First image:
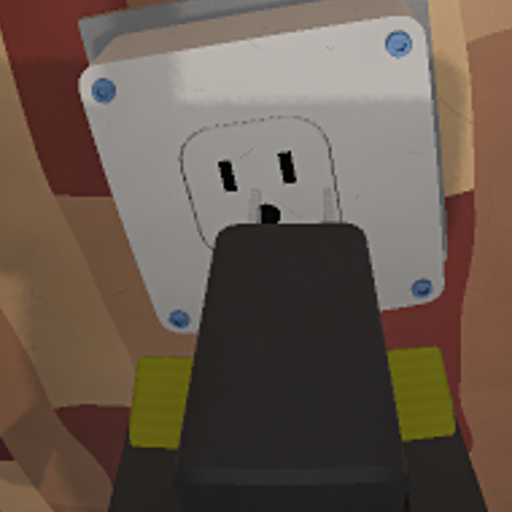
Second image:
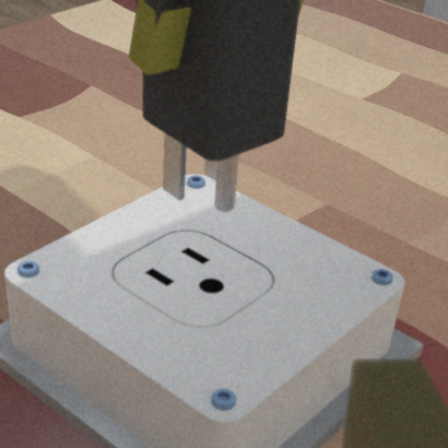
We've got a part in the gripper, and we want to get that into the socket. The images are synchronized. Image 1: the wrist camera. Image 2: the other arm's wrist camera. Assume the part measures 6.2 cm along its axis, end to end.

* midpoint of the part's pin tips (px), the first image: (292, 225)
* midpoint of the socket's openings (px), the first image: (261, 192)
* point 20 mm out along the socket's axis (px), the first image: (257, 249)
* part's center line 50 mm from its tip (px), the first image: (292, 455)
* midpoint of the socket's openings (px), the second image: (193, 275)
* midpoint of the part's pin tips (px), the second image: (208, 196)
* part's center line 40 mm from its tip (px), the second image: (218, 30)
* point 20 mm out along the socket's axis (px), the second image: (197, 204)
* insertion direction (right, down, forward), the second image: [-0.05, 0.79, 0.61]
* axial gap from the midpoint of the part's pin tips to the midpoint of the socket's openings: 0.0179 m
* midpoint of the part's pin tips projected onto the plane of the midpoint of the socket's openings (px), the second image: (204, 258)
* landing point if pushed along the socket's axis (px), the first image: (292, 177)
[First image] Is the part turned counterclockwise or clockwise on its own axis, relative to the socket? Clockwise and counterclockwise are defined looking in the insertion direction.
clockwise
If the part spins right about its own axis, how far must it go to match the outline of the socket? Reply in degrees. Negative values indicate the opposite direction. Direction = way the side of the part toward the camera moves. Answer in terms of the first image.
-8.6
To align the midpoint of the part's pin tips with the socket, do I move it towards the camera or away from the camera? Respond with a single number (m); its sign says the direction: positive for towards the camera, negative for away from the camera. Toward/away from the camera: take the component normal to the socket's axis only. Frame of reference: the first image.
-0.0042
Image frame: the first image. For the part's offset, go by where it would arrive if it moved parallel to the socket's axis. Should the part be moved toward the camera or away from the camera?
away from the camera
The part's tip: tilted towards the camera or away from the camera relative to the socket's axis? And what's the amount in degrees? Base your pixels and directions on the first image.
0.0°
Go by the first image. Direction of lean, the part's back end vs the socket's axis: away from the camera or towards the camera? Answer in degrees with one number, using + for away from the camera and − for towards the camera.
0.0
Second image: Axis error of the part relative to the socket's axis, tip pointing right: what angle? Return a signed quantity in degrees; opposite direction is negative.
0.0
